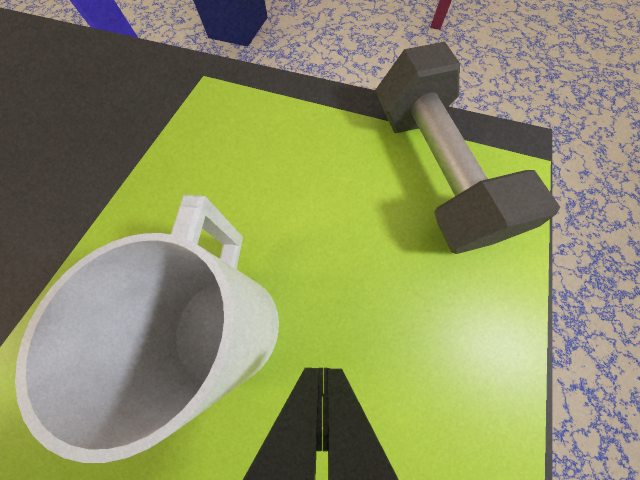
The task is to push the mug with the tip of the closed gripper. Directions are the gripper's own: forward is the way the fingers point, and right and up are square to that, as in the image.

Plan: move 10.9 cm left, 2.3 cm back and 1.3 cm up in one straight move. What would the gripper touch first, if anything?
The mug

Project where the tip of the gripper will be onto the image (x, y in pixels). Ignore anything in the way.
[27, 387]

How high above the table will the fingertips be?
9.2 cm

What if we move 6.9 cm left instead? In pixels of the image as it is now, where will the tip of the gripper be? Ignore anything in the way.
[179, 370]

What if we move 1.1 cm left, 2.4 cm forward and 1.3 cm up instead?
[304, 318]
